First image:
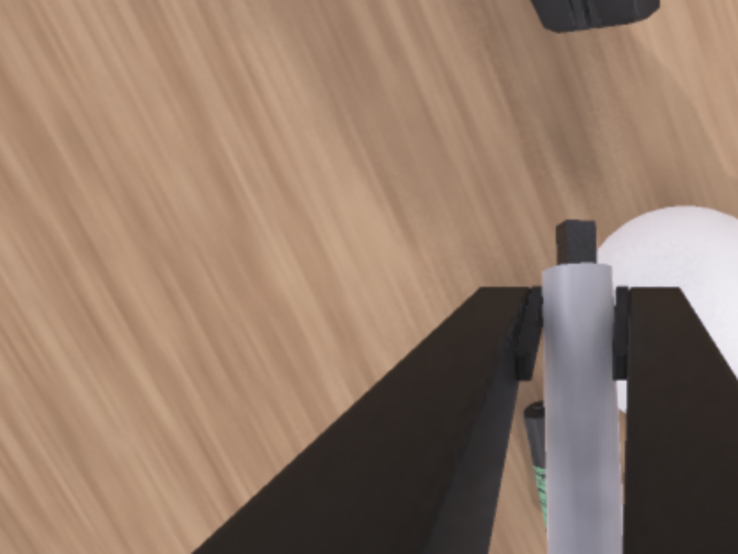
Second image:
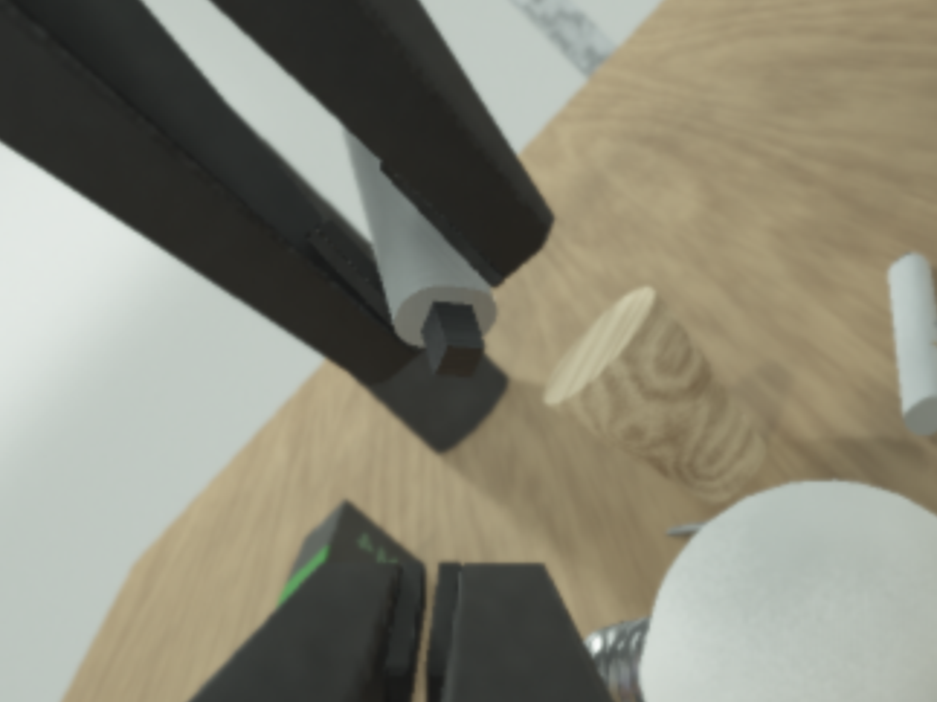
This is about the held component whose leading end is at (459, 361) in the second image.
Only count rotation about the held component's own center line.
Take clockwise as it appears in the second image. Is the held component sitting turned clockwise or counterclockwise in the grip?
counterclockwise
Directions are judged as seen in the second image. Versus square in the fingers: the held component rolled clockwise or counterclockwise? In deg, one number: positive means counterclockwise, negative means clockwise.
24
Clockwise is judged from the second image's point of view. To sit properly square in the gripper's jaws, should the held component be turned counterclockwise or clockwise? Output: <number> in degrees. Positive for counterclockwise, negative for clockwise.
-24
